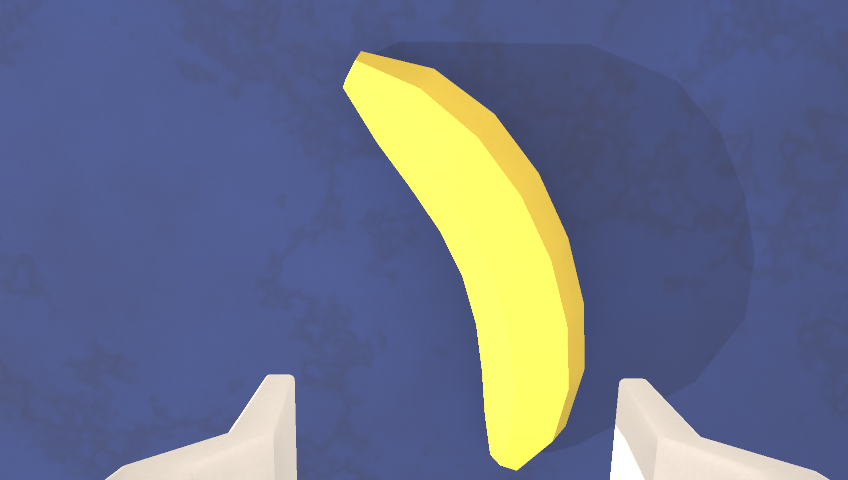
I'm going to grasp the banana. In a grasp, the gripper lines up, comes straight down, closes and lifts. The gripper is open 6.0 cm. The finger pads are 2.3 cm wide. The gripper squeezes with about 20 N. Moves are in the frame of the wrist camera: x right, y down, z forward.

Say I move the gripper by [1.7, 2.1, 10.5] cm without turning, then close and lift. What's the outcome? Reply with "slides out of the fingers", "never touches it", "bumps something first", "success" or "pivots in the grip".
success

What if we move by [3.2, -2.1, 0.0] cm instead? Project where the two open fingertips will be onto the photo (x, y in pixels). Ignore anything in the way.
[467, 319] and [783, 323]
